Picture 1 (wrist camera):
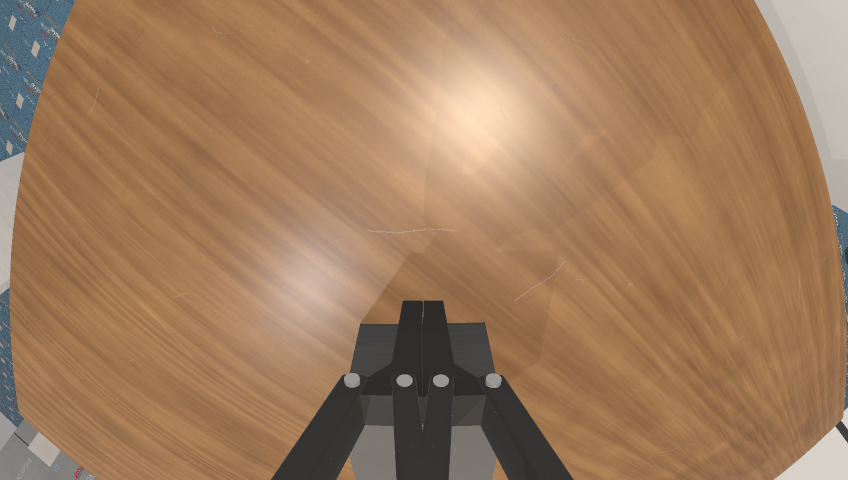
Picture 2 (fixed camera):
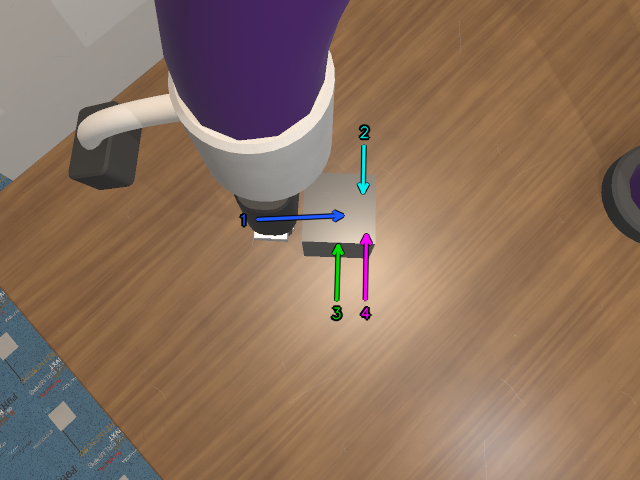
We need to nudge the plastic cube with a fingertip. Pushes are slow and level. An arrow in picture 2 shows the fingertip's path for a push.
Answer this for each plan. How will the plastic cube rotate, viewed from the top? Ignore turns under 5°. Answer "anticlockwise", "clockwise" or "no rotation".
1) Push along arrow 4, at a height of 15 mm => anticlockwise
